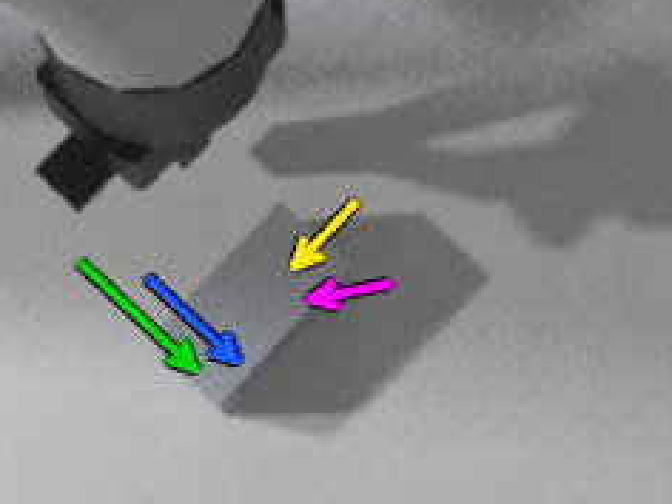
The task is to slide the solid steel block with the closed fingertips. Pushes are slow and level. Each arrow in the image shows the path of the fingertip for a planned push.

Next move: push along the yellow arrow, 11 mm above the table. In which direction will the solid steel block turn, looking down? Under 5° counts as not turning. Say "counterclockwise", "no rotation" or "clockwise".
no rotation
